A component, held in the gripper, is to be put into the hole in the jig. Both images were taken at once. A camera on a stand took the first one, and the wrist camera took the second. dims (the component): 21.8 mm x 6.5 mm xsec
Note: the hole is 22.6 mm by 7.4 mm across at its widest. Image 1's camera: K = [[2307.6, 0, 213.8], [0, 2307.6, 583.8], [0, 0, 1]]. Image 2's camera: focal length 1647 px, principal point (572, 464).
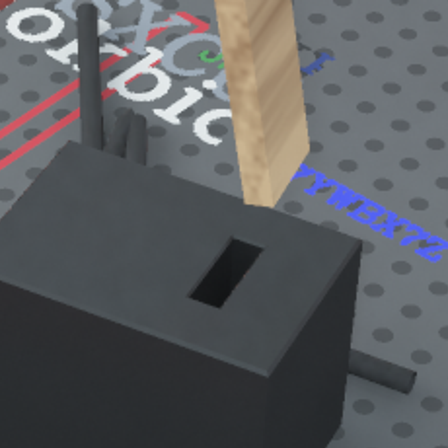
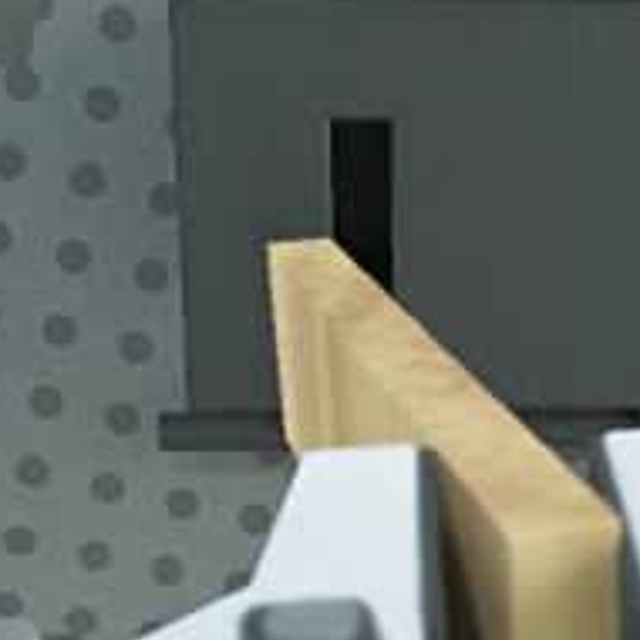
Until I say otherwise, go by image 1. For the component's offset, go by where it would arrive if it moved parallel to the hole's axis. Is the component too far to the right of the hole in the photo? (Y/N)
Y

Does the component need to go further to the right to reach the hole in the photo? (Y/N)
N

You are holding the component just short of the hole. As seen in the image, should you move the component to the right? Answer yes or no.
No

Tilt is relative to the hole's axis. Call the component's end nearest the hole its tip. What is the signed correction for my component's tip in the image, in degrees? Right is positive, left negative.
-10°

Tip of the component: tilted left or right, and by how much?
Right by 10°

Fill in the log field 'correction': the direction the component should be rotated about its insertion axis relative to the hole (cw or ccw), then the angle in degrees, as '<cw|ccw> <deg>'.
cw 4

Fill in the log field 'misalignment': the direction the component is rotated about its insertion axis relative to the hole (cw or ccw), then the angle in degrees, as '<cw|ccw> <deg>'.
ccw 4

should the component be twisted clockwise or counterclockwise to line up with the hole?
clockwise

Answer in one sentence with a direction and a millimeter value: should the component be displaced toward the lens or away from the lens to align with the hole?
It should be displaced 7.2 mm toward the lens.

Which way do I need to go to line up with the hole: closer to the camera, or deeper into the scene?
Closer to the camera.

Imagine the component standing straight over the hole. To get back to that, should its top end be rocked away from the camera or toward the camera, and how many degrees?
Toward the camera, 4 degrees.

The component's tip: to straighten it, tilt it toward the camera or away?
Away, by 4°.
